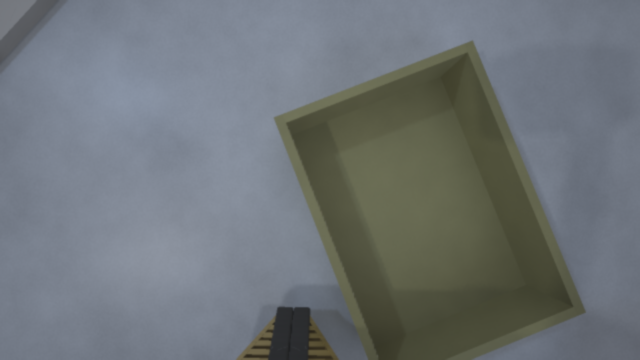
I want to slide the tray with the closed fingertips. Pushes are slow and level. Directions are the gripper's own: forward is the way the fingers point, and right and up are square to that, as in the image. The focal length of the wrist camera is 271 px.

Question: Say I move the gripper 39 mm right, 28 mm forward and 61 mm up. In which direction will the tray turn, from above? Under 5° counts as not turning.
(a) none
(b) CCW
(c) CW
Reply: c
